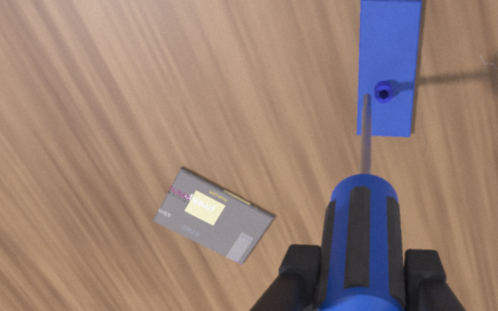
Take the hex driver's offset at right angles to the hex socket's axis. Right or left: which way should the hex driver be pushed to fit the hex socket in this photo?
It should be pushed to the right.
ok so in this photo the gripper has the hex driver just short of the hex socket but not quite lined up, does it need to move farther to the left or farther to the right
farther to the right
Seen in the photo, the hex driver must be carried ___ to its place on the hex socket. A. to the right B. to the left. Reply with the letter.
A
